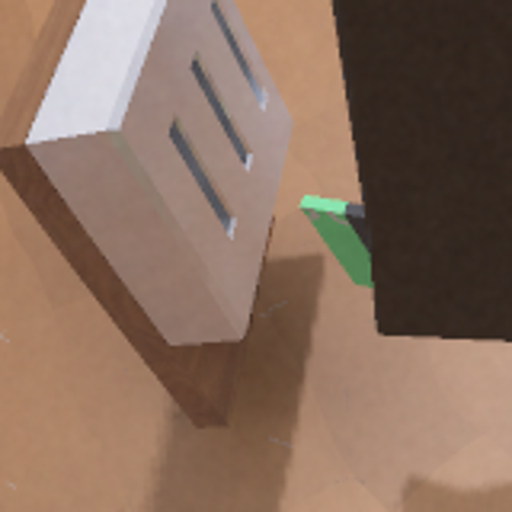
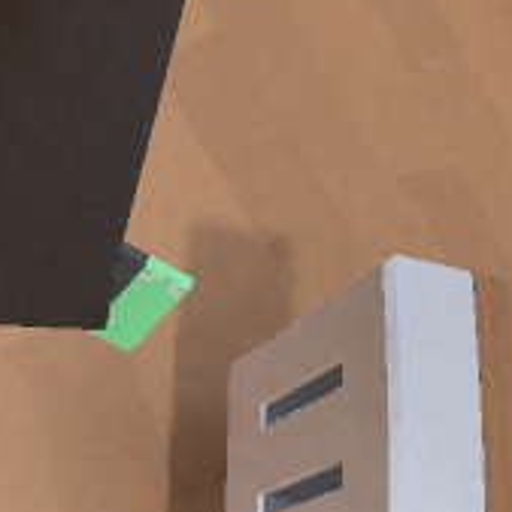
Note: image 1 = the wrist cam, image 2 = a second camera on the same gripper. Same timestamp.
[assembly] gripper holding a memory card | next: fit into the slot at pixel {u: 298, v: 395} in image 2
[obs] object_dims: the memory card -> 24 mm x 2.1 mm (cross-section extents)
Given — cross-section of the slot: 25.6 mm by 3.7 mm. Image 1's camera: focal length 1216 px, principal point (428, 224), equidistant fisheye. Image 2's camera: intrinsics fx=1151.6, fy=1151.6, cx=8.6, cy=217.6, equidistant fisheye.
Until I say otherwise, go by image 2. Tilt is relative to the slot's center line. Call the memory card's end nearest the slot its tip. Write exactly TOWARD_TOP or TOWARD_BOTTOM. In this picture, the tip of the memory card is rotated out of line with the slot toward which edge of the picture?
TOWARD_BOTTOM
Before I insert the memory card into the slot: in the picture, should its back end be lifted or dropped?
Dropped
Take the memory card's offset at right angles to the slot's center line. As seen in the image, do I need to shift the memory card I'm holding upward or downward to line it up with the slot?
downward
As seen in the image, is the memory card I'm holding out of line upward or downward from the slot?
upward
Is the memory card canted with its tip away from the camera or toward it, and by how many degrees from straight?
Tip toward the camera, 8°
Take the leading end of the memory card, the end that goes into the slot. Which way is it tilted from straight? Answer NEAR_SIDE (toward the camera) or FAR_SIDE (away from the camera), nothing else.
NEAR_SIDE
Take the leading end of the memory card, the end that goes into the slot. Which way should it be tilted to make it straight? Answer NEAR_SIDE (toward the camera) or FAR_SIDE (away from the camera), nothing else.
FAR_SIDE
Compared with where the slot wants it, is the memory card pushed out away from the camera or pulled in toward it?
Pushed out
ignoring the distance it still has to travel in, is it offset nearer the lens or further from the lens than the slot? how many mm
further from the lens, 10.5 mm
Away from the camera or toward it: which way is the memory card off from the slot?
away
